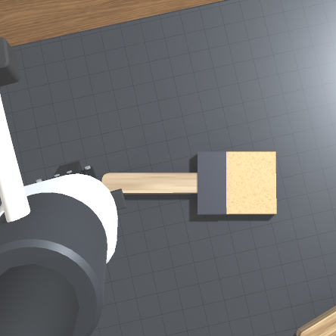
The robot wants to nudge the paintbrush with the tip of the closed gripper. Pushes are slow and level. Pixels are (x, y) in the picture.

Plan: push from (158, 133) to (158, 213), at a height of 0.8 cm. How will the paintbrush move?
It slides, and turns counterclockwise by about 35° (seen from above).

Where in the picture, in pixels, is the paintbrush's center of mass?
(207, 183)
